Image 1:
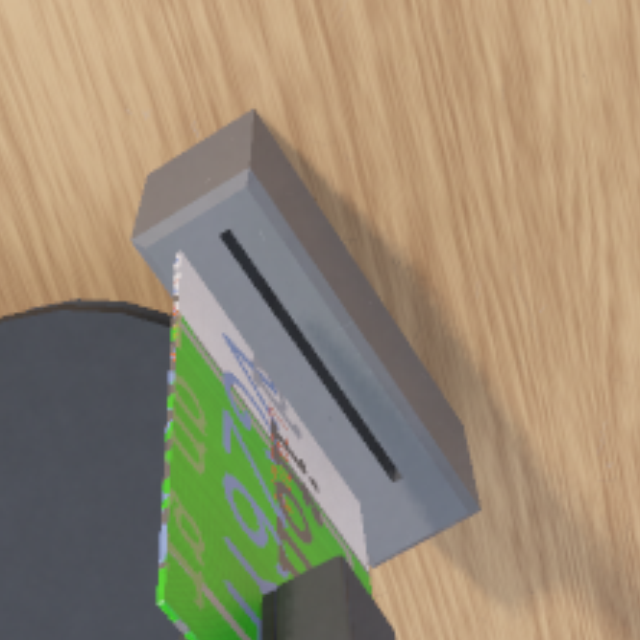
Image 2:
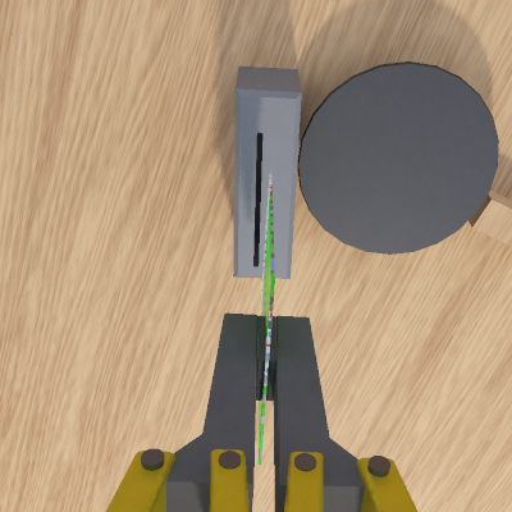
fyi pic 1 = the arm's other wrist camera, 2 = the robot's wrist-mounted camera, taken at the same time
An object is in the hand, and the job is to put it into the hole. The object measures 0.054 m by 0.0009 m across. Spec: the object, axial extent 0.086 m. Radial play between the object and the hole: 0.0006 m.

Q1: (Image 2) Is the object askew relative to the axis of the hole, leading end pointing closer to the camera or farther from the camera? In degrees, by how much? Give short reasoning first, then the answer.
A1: If it were straight, the object would be seen about 27° from end-on
It's seen about 23° from end-on
Its tail end leans 27 - 23 = 4° closer to the camera, so its leading end points farther from the camera
Final answer: farther, 4 deg
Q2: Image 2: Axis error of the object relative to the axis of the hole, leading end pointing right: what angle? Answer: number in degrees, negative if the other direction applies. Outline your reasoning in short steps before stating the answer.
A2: Leading end at [265, 244]
50 mm back along its center line: [265, 310]
If it were straight, that would be at [265, 321]
The difference has a component of 0.2 px right
At about 3.37 px/mm, that's 0.2 / 3.37 = 0.1 mm
Its tail end leans asin(0.1 / 50) = 0° that way
Final answer: 0
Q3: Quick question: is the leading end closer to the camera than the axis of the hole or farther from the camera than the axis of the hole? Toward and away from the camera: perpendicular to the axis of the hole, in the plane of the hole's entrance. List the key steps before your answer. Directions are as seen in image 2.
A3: Image 2: leading end at [265, 244], hole at [257, 203]
Image 1: leading end at [273, 385], hole at [315, 362]
Let g be the gap along the axis, d the offset away from image 2's camera, and s the offset to the right in image 2
s ≈ 3.2 mm
In image 2 it looks 14.6 mm out along the axis: 0.41 g + 0.91 d - 0.01 s = 14.6
In image 1 it looks 3.4 mm out along the axis: 0.42 g - 0.77 d + 0.47 s = 3.4
Solving: g = 18.6 mm, d = 7.7 mm
Final answer: farther
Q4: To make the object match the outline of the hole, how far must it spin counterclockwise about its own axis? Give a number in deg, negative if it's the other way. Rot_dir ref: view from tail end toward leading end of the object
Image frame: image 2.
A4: 2
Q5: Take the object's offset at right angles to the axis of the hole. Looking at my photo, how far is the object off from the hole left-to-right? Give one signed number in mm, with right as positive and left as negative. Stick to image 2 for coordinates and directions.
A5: +3.2 mm
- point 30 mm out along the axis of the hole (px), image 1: [317, 444]
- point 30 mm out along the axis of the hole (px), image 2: [256, 239]
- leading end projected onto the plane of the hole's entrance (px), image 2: [266, 221]
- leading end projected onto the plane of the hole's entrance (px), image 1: [274, 336]
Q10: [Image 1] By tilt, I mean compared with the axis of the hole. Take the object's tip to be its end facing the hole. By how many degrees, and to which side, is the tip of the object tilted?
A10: 2° to the left
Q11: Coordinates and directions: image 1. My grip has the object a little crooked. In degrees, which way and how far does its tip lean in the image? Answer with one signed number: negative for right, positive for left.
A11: 2°
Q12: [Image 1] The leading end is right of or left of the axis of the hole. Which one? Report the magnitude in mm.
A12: left, 6.9 mm
